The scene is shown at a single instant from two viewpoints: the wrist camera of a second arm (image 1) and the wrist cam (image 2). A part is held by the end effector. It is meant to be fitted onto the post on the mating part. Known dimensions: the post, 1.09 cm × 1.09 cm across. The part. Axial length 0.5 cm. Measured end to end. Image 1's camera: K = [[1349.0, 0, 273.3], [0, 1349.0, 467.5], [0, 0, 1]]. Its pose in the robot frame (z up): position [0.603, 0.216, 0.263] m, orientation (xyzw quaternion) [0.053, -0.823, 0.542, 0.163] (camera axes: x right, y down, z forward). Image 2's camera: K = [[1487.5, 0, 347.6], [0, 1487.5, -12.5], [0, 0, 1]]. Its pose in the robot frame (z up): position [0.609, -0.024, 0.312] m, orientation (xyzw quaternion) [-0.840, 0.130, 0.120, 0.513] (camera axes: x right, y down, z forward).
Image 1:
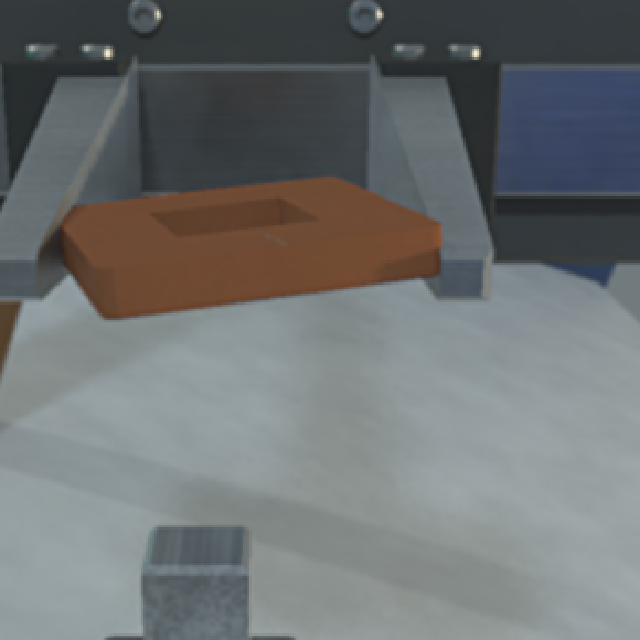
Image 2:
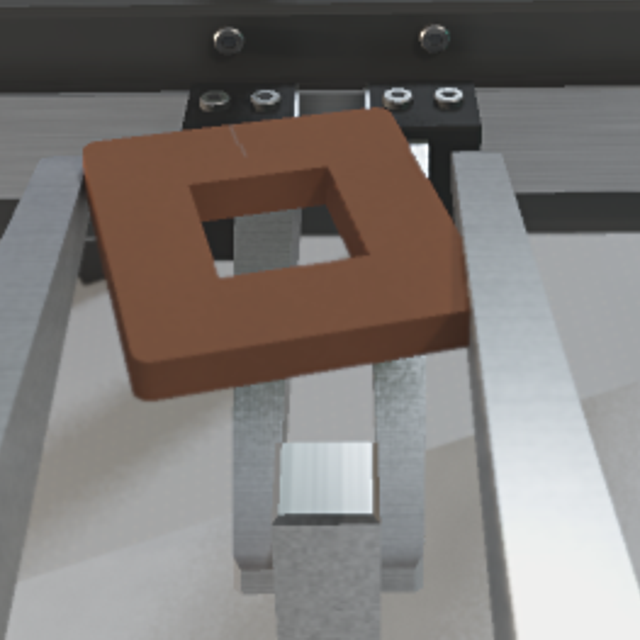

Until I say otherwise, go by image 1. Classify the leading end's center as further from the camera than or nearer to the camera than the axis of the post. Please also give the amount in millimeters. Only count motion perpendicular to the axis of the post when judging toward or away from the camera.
0.9 mm further
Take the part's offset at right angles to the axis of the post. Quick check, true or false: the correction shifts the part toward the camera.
True
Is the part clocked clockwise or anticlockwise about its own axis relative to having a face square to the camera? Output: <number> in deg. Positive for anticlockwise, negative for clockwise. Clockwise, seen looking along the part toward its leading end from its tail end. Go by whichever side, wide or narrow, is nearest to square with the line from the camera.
14
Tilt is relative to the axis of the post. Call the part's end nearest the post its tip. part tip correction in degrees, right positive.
-4
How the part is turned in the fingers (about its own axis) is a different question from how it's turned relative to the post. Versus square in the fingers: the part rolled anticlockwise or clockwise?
Anticlockwise
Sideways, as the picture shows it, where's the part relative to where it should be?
Too far right
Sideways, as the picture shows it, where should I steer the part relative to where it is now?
Further left
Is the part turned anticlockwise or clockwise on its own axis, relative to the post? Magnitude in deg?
16 degrees anticlockwise
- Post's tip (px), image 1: [197, 545]
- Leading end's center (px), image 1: [234, 263]
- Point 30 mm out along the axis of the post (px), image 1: [191, 260]
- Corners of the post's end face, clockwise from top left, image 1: [156, 526], [243, 526], [241, 564], [148, 564]
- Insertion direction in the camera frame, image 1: [0.00, 0.93, 0.36]
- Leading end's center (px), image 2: [275, 258]
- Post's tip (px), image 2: [326, 477]
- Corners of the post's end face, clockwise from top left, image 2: [281, 443], [370, 442], [372, 513], [278, 514]
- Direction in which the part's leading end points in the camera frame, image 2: [-0.05, 0.87, 0.48]
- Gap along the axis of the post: 29.5 mm
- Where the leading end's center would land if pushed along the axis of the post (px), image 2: [285, 485]
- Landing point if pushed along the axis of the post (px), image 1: [237, 540]
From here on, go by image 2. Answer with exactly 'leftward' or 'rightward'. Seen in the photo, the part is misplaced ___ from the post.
leftward
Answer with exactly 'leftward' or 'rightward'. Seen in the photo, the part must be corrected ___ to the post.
rightward
